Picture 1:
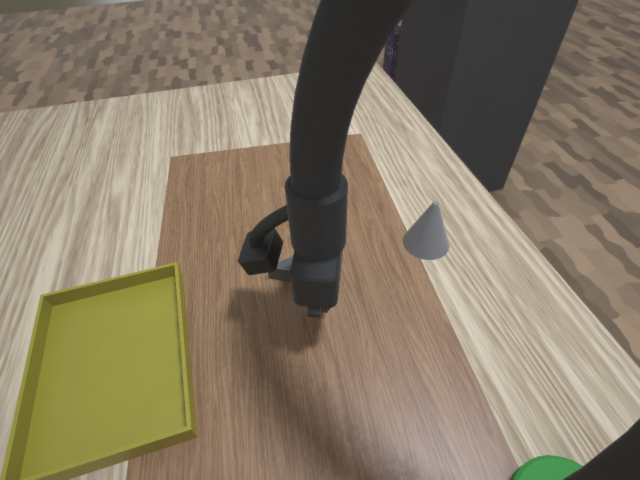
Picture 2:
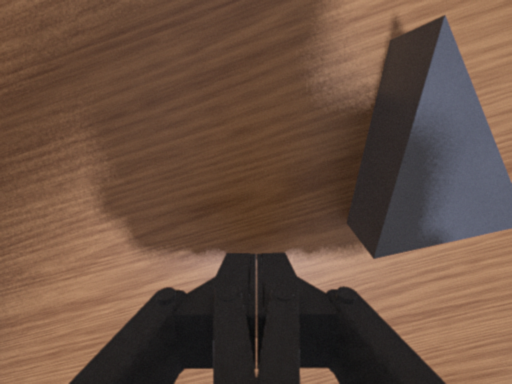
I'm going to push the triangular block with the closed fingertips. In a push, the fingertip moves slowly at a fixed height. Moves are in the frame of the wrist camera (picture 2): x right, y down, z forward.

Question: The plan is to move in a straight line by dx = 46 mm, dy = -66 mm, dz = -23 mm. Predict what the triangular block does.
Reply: It slides, and turns clockwise by about 20° (seen from above).

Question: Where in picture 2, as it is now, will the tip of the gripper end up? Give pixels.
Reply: (440, 43)

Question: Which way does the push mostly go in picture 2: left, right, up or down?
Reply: up

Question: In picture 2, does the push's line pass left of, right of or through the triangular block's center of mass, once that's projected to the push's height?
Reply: Left of it

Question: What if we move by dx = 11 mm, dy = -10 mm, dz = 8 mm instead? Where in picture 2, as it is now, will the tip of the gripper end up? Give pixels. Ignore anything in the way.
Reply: (284, 242)

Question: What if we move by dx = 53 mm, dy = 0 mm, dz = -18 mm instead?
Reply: (449, 297)
